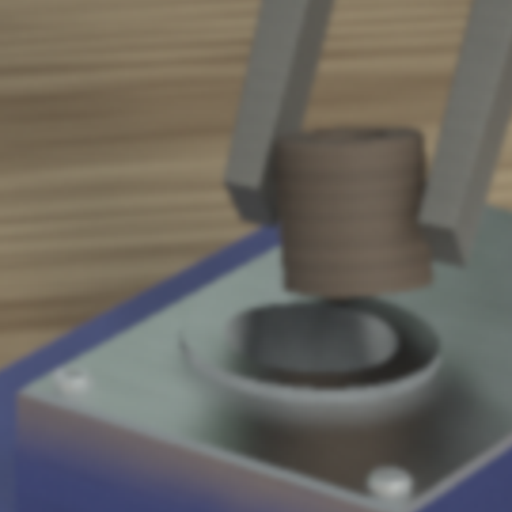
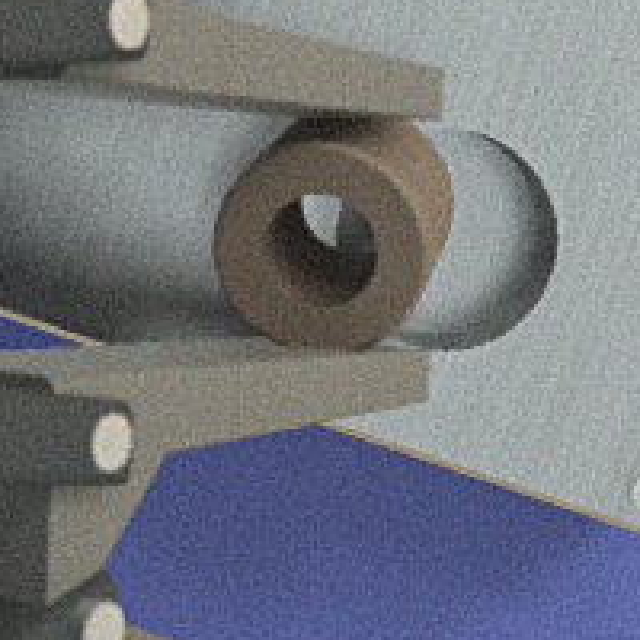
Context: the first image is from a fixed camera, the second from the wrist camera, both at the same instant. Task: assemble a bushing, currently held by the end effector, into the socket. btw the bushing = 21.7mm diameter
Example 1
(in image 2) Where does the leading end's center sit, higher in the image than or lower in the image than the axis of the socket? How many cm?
0.46 cm higher
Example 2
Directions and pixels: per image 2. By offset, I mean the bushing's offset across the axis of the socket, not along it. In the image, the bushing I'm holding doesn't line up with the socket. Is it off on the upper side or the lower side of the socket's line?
upper
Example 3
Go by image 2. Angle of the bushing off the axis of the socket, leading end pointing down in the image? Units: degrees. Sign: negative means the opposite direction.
-9
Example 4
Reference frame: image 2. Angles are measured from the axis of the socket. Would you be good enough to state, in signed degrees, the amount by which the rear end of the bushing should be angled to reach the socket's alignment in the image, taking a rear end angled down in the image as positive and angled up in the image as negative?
-9°
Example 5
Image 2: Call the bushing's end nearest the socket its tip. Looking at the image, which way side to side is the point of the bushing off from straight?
Right
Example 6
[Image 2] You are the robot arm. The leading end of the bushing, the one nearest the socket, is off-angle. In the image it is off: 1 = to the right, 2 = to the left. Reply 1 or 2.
1
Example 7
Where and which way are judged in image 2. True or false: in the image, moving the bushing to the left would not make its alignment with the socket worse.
False
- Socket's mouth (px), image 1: (310, 336)
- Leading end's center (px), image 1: (358, 284)
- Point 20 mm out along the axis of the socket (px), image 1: (317, 206)
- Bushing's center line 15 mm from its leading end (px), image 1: (351, 182)
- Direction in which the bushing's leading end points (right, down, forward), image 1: [0.07, 1.00, 0.04]
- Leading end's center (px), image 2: (354, 202)
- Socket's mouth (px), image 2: (447, 240)
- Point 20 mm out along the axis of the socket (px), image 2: (469, 257)
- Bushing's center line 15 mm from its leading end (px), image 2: (331, 235)
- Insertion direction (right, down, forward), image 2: [-0.06, -0.11, 0.99]
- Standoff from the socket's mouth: 0.45 cm
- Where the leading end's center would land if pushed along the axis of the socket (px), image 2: (352, 199)
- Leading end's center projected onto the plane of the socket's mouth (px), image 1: (356, 313)
